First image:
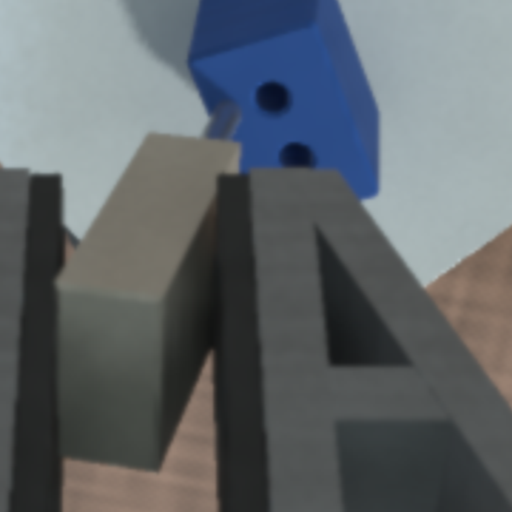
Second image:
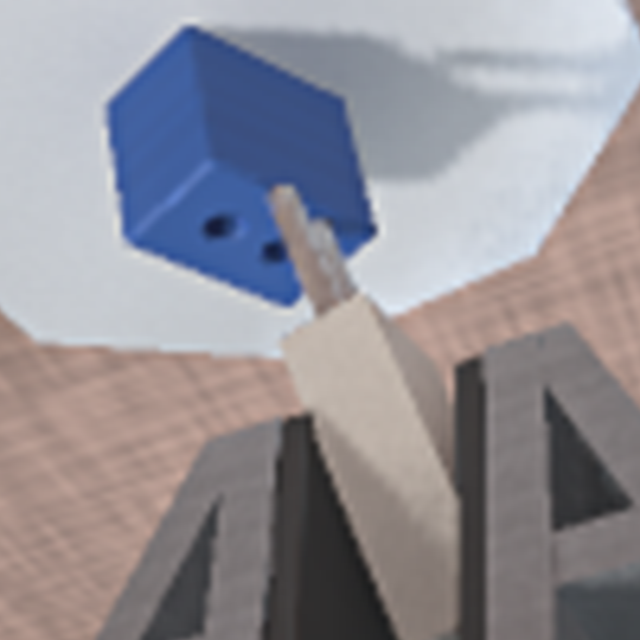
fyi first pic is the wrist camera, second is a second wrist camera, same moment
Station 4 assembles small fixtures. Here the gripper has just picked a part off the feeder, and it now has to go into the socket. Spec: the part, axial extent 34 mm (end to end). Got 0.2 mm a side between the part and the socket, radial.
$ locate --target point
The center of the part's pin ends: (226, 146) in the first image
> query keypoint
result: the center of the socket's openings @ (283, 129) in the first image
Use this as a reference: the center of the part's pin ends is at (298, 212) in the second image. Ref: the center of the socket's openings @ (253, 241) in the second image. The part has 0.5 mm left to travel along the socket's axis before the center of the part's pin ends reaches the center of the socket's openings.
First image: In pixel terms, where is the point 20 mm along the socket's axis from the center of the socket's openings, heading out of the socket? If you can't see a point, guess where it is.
(268, 280)
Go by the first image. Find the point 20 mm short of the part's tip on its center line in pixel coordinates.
(162, 271)
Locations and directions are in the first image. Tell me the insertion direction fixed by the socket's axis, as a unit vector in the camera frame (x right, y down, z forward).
[0.11, -0.42, 0.90]
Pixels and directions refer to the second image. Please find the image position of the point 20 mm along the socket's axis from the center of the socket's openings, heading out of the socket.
(306, 496)
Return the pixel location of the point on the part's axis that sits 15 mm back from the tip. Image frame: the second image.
(377, 395)
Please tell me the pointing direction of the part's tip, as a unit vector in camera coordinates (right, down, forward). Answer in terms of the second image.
[-0.36, -0.74, 0.57]
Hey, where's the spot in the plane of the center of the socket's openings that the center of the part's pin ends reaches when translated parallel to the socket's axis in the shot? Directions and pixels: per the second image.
(296, 206)
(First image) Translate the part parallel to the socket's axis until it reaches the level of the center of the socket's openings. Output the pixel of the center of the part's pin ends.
(227, 142)
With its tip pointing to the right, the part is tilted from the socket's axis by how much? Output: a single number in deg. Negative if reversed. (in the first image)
8
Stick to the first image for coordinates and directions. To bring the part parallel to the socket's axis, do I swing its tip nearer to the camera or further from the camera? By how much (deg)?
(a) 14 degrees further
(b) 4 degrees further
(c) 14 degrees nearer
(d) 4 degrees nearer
d
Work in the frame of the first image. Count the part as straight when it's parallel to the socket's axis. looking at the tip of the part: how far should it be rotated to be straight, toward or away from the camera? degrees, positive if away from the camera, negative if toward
-4°
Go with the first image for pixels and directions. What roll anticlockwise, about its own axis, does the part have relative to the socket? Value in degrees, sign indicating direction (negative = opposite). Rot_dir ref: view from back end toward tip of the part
-21
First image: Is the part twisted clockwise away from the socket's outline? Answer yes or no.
Yes
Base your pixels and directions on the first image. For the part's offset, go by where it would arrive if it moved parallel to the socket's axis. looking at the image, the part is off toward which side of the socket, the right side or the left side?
the left side
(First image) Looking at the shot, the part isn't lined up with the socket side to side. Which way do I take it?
Right
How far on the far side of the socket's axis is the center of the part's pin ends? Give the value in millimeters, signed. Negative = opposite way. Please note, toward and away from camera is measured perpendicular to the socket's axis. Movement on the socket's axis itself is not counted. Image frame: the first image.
2
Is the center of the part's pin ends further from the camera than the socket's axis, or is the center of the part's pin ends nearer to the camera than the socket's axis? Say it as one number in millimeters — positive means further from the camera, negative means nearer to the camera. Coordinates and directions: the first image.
2
